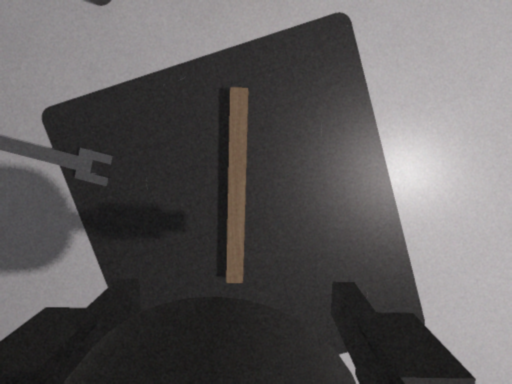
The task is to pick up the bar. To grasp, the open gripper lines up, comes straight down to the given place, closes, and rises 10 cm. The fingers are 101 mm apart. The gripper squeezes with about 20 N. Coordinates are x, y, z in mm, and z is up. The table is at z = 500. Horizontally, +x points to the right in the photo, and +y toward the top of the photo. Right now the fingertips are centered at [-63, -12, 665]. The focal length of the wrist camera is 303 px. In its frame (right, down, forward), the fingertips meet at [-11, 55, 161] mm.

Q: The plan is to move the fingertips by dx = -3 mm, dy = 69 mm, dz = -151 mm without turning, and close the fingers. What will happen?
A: It's held firmly, and lifts cleanly.

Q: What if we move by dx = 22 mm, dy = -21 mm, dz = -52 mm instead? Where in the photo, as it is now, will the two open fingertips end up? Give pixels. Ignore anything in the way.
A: [201, 286] and [343, 288]

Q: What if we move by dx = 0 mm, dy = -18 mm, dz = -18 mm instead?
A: [154, 306] and [322, 309]

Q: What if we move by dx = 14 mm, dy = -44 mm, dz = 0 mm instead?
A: [170, 368] and [353, 371]

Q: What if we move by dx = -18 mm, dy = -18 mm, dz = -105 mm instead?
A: [166, 256] and [280, 258]
